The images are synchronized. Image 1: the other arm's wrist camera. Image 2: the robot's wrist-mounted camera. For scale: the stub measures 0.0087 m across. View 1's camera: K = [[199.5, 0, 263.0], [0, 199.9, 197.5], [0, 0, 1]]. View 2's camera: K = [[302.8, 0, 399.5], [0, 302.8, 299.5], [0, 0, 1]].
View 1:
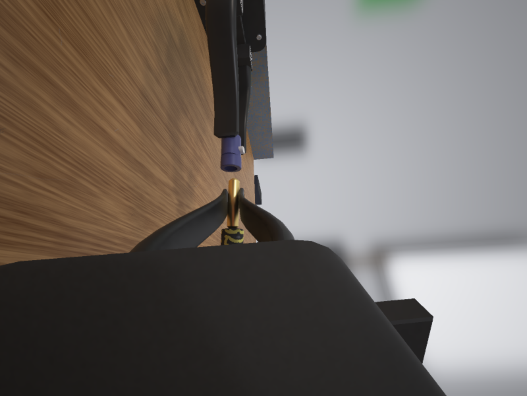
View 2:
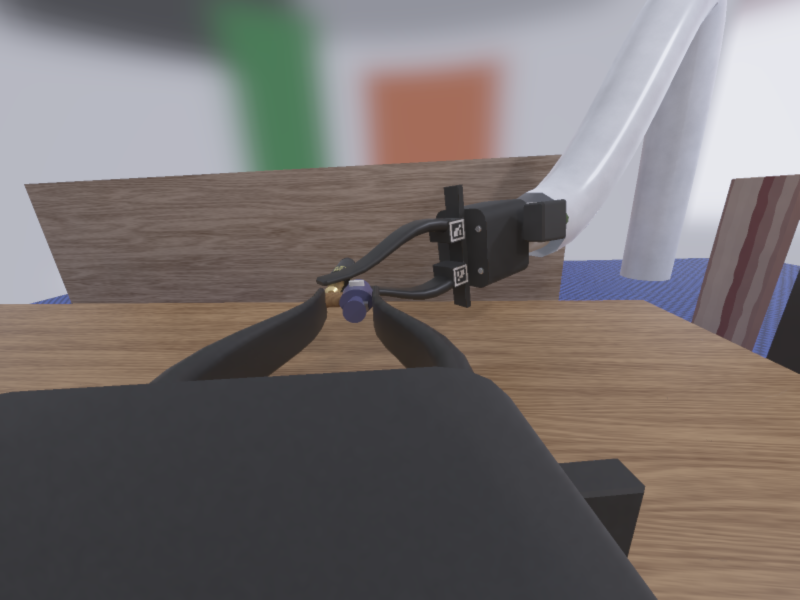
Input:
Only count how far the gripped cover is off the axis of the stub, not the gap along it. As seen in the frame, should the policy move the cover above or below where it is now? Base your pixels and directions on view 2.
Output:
Below
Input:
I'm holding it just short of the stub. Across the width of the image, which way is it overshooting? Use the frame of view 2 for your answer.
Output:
To the right.
